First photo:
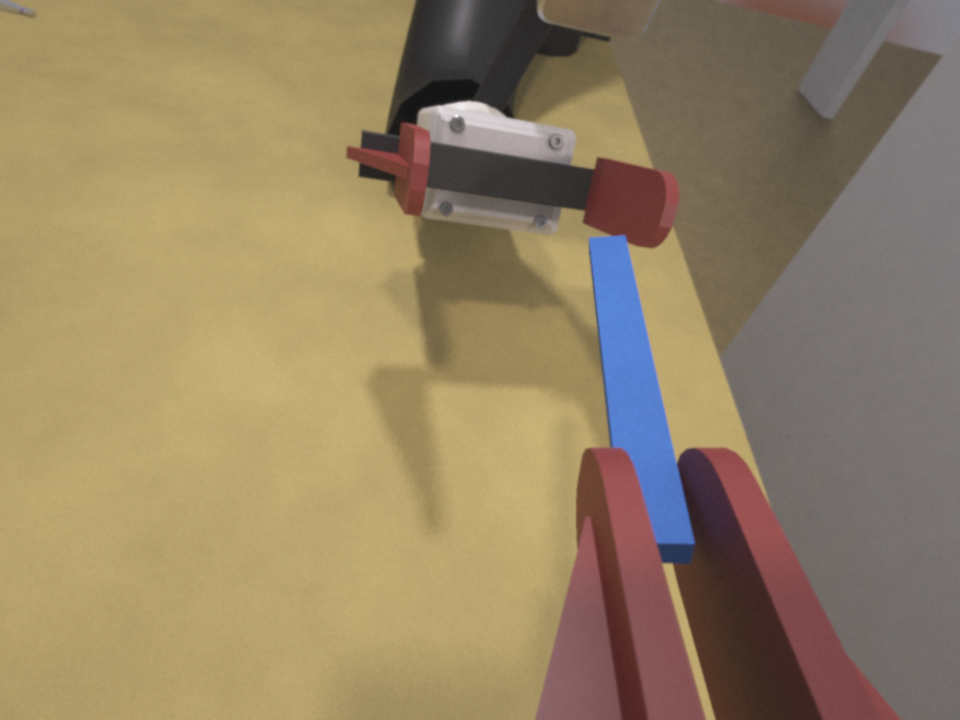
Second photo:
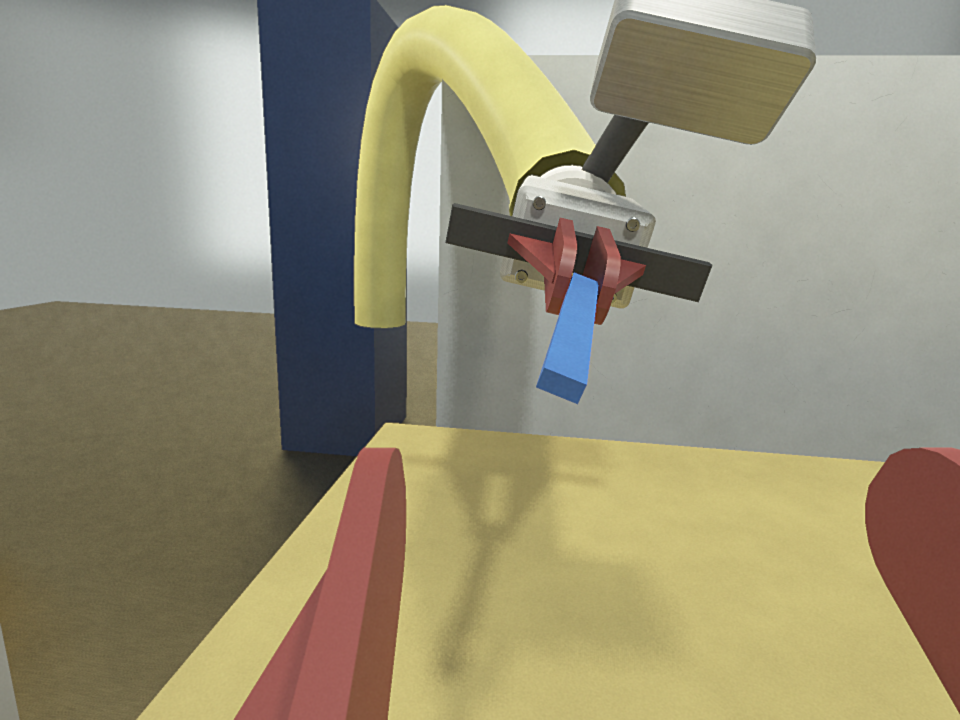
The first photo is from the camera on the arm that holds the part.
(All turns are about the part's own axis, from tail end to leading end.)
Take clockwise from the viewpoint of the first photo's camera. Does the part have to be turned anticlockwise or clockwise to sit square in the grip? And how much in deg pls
clockwise, 7°

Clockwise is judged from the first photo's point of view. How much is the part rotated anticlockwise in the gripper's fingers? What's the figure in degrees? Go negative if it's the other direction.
7

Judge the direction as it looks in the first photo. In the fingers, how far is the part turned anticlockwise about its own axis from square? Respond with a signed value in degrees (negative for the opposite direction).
7

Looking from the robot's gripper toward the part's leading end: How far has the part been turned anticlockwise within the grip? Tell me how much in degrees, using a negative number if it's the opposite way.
7
